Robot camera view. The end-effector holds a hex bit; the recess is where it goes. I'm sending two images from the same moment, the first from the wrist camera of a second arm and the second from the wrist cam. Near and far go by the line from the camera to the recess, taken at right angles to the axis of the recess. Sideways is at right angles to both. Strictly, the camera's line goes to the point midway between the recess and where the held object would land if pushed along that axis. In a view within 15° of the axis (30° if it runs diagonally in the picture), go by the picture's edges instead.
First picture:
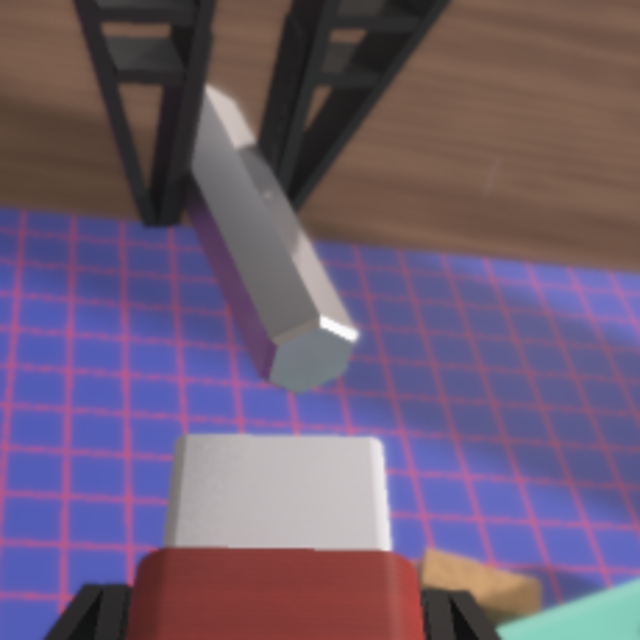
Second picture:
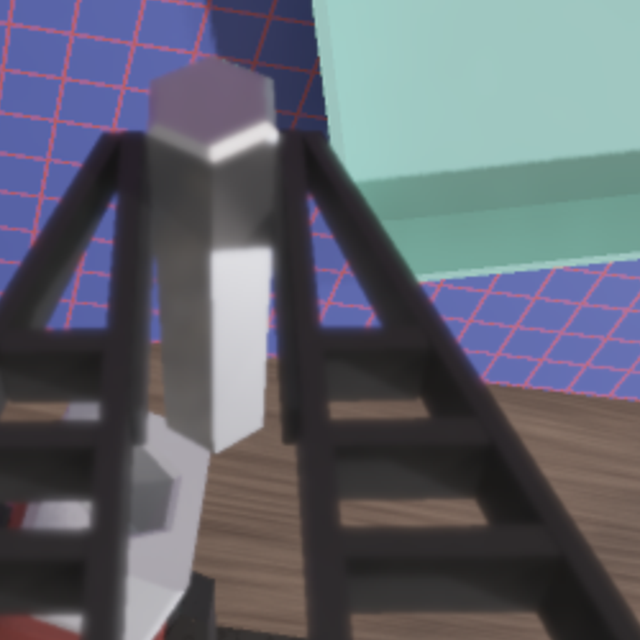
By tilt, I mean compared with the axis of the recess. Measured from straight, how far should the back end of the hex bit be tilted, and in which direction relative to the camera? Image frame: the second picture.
14°, away from the camera
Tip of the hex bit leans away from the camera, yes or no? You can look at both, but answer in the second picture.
Yes
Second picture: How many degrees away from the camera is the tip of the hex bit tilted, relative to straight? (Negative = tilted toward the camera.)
14°
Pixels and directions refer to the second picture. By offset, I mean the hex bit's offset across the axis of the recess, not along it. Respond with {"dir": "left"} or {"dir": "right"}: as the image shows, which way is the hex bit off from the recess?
{"dir": "right"}
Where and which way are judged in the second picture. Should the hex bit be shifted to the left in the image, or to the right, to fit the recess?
It should be shifted to the left.
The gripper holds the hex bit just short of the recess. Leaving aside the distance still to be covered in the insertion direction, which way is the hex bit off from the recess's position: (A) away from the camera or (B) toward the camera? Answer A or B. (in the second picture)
B
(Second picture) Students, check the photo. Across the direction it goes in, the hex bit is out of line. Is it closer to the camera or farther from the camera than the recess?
Closer
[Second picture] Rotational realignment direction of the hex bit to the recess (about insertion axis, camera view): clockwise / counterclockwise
clockwise
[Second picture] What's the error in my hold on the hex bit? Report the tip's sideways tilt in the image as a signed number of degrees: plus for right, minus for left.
16°
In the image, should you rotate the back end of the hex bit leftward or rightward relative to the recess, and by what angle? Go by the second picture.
Rightward, 16°
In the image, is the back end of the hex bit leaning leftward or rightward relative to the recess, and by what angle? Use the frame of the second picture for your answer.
Leftward, 16°
